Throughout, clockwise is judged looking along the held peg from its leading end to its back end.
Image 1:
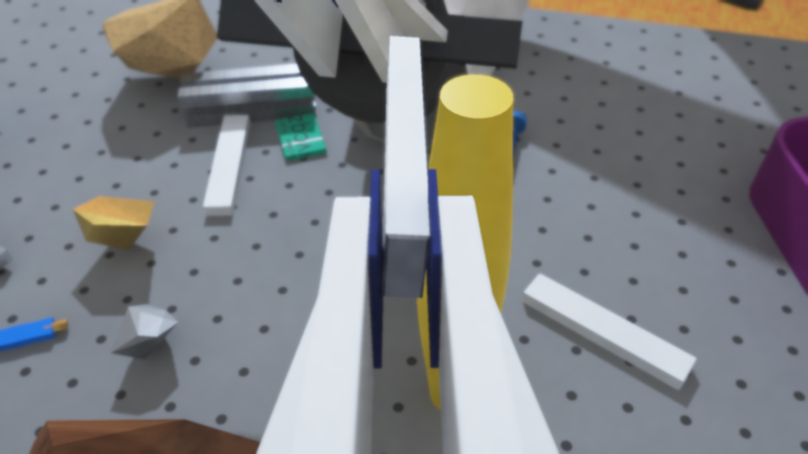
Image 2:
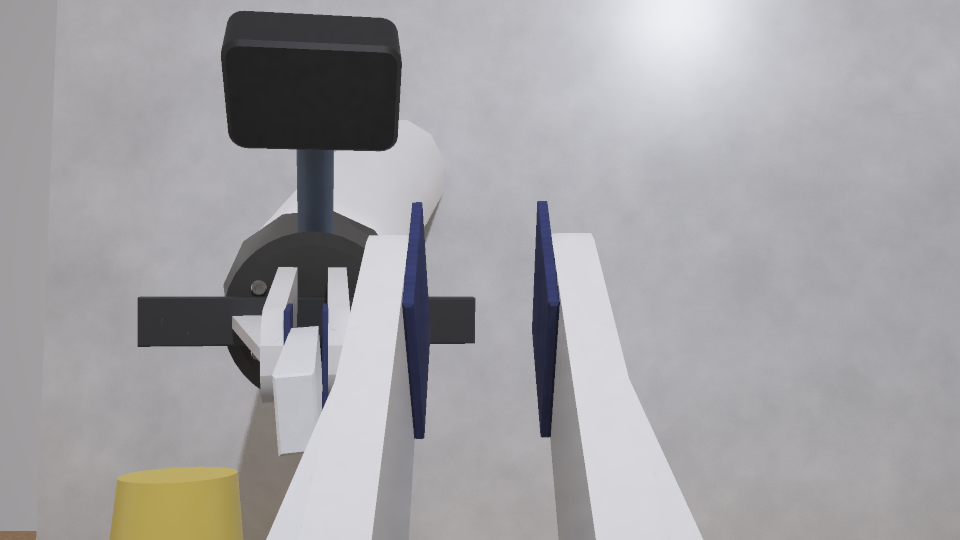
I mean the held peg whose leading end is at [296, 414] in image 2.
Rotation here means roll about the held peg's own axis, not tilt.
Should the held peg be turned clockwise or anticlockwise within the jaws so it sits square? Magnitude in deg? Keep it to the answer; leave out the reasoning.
clockwise, 5 degrees
